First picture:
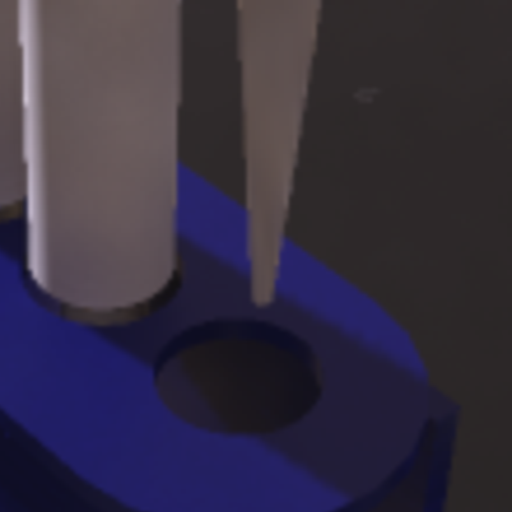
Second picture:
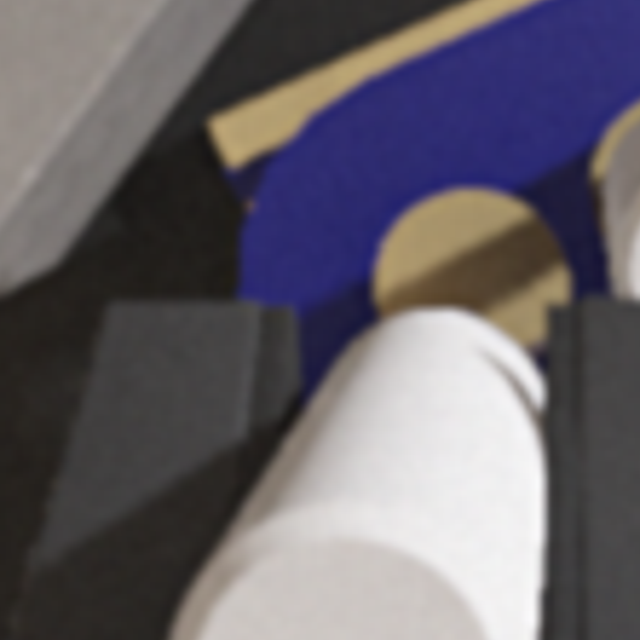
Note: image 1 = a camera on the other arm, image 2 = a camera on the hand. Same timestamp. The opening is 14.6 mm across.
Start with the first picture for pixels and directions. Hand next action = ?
It's lined up and straight, so guide it straight in.
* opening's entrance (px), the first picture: (238, 375)
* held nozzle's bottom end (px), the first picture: (262, 298)
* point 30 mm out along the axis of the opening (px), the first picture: (254, 86)
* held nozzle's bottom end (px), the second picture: (467, 323)
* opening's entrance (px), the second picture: (471, 287)
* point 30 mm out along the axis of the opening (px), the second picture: (452, 339)
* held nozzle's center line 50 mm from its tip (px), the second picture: (429, 438)
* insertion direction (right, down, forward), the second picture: [0.00, -0.02, 1.00]
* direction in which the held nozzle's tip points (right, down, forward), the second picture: [0.00, -0.01, 1.00]
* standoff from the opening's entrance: 8 mm
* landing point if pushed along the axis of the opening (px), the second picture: (472, 310)
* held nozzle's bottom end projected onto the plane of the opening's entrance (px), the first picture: (257, 371)
